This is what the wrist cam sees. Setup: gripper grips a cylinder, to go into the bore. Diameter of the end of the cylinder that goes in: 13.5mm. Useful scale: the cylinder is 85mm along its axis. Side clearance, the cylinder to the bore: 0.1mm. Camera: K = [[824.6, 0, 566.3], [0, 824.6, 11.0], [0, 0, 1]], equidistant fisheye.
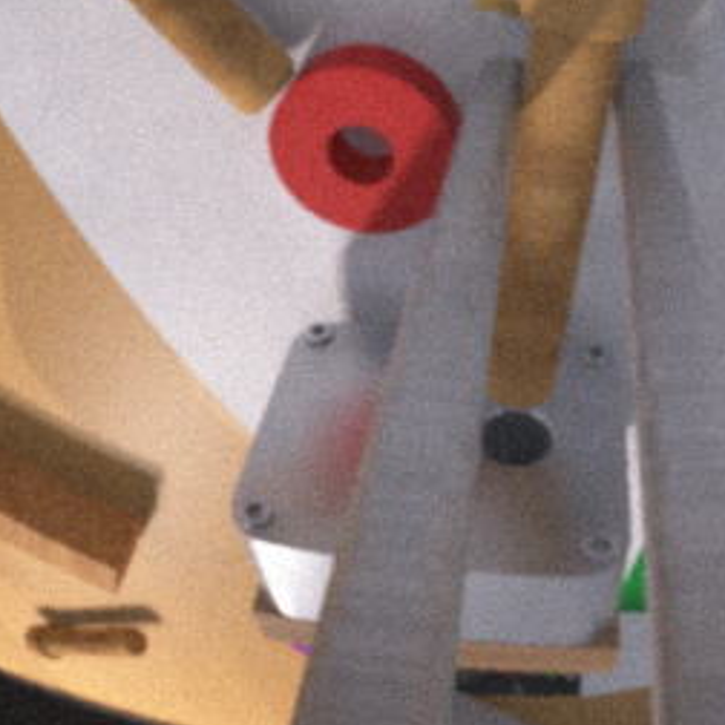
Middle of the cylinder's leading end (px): (516, 389)
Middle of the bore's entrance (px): (515, 436)
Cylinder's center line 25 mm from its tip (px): (534, 285)
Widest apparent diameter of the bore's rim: 74 px
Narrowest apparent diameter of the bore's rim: 55 px
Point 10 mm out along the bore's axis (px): (515, 402)
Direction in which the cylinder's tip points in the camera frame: [-0.15, 0.94, 0.29]
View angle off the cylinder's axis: 47°
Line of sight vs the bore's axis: 39°
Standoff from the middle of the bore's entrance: 0.74 cm
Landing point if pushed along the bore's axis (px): (515, 415)
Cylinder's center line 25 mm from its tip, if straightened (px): (518, 290)

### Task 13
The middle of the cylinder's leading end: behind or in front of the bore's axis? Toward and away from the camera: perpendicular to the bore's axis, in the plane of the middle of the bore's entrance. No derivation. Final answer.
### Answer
Behind

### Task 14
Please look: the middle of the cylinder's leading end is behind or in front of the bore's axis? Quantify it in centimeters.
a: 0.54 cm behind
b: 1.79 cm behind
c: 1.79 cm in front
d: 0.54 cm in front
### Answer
a

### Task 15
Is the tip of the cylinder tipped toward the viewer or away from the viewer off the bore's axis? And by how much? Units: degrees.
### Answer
Toward, 4°

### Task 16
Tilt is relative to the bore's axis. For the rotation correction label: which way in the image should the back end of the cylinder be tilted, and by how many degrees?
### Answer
Left, 6°

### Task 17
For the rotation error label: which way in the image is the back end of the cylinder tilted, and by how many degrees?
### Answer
Right, 6°
